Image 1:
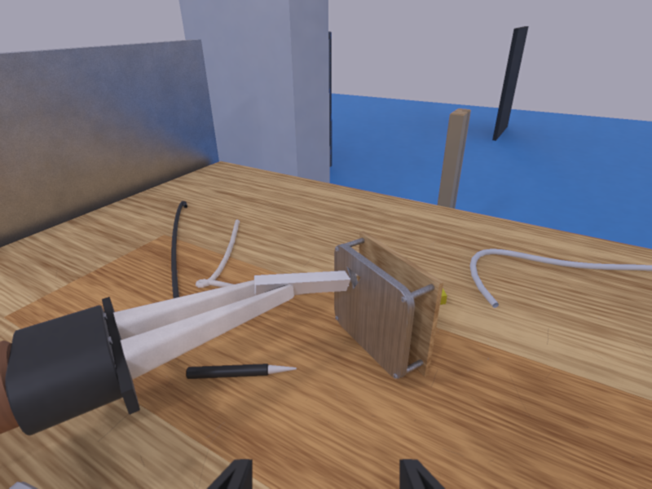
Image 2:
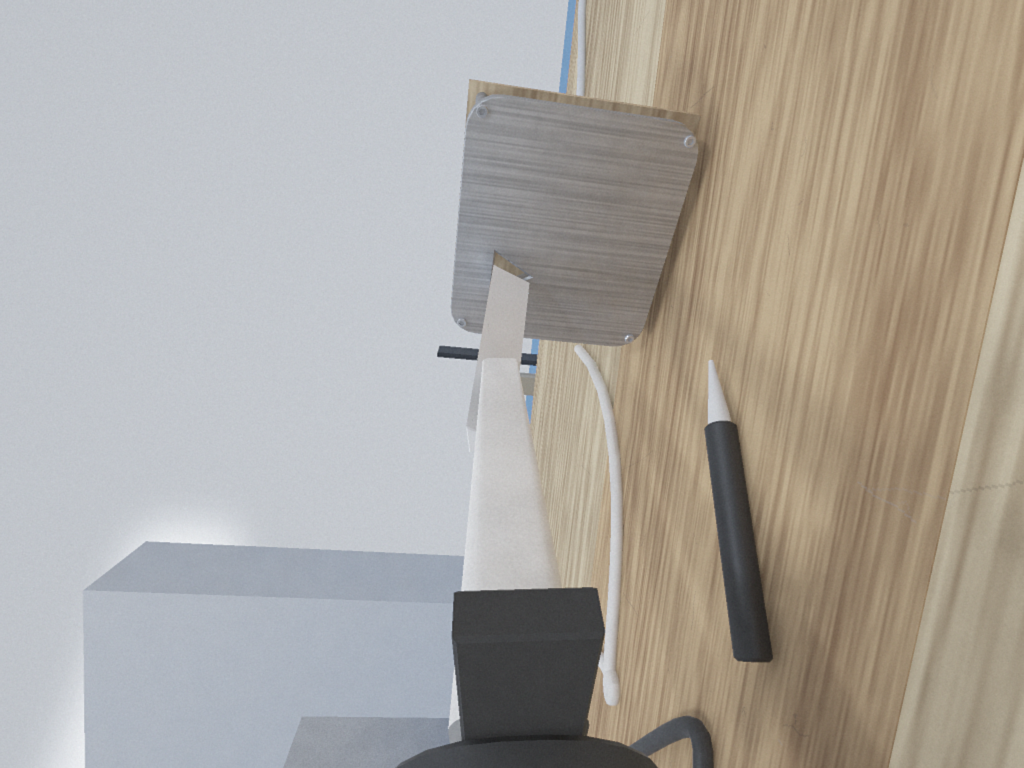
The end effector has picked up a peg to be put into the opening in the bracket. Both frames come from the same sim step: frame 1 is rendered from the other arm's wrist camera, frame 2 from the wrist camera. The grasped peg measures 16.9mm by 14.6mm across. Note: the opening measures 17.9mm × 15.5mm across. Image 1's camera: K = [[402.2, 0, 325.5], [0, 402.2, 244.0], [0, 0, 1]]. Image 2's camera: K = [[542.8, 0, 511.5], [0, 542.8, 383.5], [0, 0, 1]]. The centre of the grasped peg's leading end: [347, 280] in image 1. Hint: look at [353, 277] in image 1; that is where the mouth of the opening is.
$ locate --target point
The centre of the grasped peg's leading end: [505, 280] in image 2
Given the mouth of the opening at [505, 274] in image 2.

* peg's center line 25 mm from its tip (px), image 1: [318, 282]
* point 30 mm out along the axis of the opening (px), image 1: [323, 289]
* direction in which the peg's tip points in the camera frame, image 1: [0.97, -0.04, 0.23]
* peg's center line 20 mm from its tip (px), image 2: [500, 316]
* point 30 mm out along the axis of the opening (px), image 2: [508, 307]
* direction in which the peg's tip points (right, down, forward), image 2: [0.10, -0.81, 0.58]
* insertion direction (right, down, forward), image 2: [-0.05, -0.58, 0.81]
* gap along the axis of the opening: 6.3 mm
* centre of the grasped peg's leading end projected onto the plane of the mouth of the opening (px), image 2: [505, 274]
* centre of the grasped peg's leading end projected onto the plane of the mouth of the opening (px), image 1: [353, 277]
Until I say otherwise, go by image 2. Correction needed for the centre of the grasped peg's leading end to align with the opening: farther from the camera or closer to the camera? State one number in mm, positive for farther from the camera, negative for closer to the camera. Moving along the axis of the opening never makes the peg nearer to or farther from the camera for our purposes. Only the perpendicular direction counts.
0.1
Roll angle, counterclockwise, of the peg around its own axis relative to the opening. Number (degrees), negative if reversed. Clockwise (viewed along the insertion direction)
7
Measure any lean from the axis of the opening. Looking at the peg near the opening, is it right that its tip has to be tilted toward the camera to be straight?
No
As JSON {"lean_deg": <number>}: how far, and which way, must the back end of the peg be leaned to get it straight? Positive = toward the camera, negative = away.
{"lean_deg": 18}
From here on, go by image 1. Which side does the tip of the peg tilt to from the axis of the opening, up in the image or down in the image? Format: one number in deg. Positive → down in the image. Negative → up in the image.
17
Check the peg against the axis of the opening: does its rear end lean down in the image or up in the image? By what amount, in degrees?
17 degrees up
